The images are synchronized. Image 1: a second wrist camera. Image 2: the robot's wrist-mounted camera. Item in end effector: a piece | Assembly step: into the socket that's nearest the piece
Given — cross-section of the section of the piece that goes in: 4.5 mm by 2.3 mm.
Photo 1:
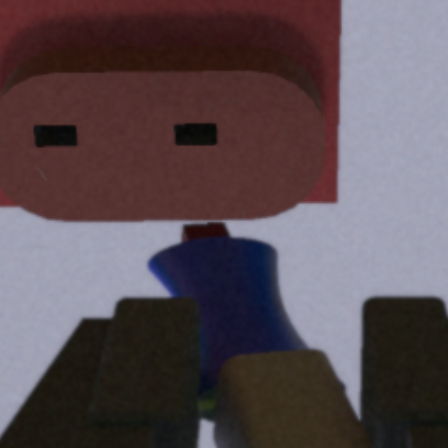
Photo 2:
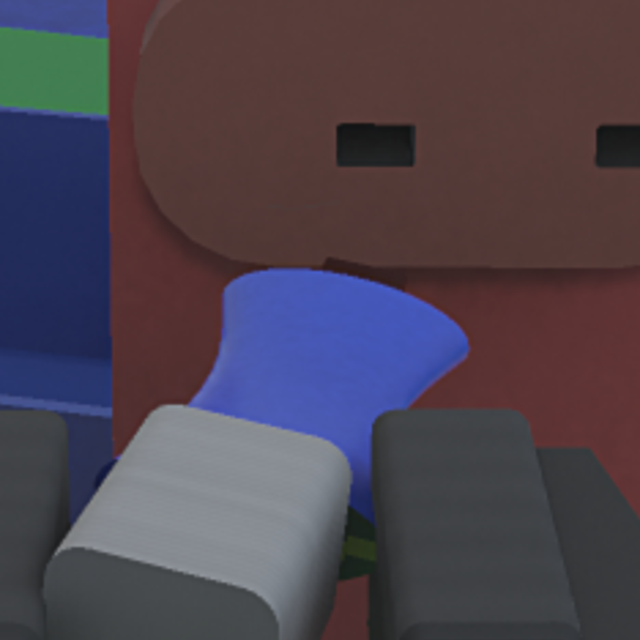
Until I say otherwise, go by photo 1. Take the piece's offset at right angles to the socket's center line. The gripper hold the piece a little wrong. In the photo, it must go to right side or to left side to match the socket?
Left side
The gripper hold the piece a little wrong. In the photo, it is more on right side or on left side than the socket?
Right side
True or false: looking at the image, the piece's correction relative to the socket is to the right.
False
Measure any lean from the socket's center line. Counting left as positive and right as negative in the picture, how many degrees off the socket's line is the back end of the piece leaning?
-15°
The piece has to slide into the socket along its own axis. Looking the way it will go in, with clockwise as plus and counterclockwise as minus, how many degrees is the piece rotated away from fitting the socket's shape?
+6°
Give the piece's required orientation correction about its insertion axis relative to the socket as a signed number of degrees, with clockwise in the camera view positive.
-6°
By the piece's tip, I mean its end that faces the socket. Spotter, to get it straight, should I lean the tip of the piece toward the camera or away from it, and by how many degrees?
Toward the camera, 2°
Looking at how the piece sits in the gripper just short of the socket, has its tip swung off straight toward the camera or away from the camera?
Its tip has swung 2° away from the camera.
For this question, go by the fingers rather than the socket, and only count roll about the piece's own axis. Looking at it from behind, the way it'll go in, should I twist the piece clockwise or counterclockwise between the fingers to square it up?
counterclockwise
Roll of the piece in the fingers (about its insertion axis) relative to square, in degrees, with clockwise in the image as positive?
6°
